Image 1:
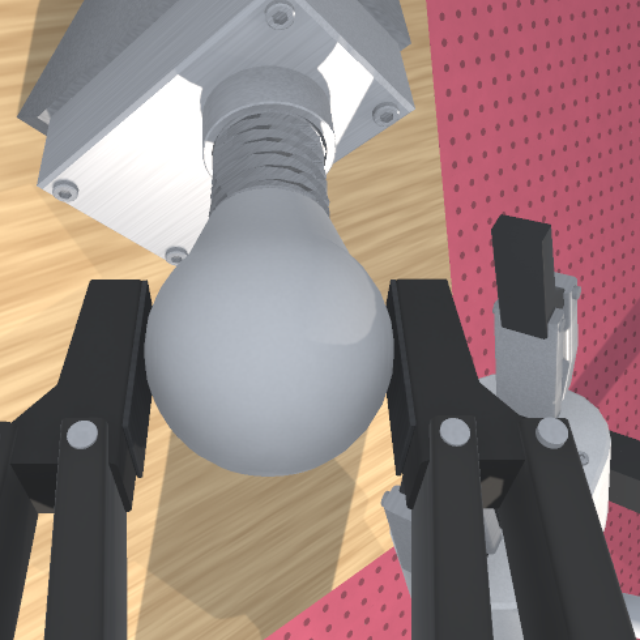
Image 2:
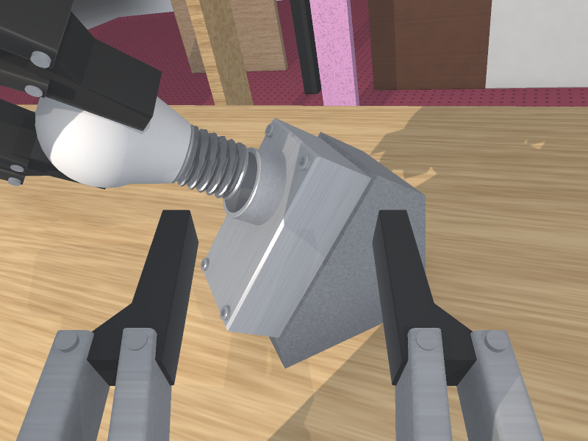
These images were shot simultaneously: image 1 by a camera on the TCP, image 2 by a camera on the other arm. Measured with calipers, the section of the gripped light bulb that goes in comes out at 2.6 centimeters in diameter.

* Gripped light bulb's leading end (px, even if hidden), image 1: (269, 150)
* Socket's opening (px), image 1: (269, 155)
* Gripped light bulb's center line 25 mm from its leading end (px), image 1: (269, 229)
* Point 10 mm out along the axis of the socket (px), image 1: (271, 185)
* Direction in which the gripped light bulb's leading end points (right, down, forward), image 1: [-0.02, -0.75, 0.66]
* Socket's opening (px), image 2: (240, 182)
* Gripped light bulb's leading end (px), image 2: (235, 172)
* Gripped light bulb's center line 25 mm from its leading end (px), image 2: (180, 153)
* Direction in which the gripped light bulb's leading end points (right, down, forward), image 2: [0.83, 0.26, 0.50]
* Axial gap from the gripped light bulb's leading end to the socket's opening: 2.4 mm
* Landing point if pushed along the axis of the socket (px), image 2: (240, 174)
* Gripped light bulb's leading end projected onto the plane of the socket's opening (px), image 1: (268, 142)

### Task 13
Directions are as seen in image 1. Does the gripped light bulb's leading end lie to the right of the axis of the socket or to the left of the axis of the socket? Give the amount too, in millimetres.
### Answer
0.0 mm

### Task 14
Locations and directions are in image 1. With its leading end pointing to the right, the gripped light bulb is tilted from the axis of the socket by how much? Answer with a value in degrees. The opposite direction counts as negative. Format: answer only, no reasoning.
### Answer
2.7

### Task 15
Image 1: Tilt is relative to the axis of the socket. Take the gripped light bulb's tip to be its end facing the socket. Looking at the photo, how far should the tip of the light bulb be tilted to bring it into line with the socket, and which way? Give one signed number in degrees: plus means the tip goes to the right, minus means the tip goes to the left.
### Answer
-2.7°

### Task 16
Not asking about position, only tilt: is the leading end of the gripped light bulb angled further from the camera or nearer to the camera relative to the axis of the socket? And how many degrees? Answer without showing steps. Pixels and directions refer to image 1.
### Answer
1.7 degrees further

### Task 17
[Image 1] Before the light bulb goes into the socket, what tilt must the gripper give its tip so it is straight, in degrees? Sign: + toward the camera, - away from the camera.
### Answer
+1.7°

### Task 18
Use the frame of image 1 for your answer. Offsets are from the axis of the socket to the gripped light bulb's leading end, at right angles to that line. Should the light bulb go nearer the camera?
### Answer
No

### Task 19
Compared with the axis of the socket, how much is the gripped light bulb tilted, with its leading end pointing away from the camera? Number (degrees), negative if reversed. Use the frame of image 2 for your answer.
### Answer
-3.2

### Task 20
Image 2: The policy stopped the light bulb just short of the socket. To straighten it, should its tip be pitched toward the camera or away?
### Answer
Its tip should be pitched away from the camera.
